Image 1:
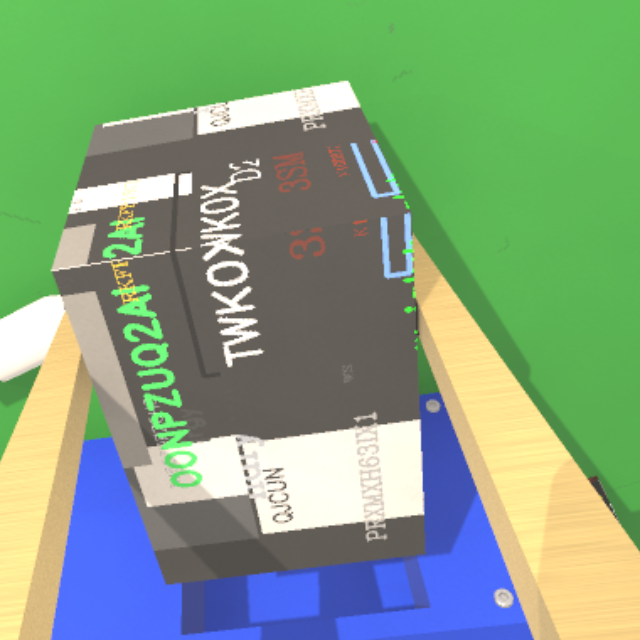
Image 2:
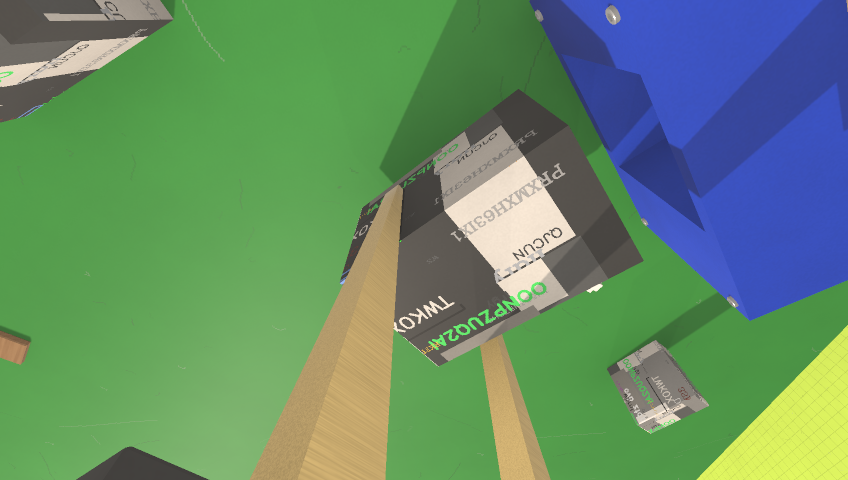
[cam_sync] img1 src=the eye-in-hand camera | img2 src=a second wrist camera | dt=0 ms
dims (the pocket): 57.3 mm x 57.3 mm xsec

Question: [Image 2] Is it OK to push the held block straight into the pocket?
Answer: Yes. It's lined up and straight, so guide it straight in.
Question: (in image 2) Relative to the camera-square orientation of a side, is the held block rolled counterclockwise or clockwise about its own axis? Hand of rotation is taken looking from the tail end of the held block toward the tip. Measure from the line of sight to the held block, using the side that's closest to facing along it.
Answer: Clockwise
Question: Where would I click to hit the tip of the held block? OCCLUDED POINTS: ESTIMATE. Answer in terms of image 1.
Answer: (281, 465)
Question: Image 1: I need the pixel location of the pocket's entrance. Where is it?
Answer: (291, 514)
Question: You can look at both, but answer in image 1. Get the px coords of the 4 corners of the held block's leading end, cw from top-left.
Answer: (173, 399), (372, 371), (425, 554), (166, 584)
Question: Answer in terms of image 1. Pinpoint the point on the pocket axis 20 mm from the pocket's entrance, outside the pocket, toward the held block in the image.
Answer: (281, 463)
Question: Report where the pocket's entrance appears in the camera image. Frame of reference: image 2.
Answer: (626, 134)
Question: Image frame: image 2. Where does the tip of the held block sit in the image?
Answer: (575, 166)
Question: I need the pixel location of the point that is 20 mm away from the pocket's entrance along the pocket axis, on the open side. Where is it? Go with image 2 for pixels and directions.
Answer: (573, 168)
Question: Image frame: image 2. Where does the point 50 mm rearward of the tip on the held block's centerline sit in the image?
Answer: (462, 239)
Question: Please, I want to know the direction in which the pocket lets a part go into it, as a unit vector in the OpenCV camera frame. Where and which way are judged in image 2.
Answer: [0.79, -0.53, -0.32]
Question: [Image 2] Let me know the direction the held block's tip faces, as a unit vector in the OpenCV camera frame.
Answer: [0.79, -0.53, -0.32]
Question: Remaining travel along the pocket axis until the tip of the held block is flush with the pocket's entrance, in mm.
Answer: 19.1 mm
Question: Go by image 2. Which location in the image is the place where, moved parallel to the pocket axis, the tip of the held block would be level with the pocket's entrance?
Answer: (626, 134)
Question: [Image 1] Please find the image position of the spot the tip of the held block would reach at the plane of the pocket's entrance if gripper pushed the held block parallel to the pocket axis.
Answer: (290, 514)
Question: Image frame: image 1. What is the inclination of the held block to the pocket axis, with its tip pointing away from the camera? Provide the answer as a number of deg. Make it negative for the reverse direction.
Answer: 0
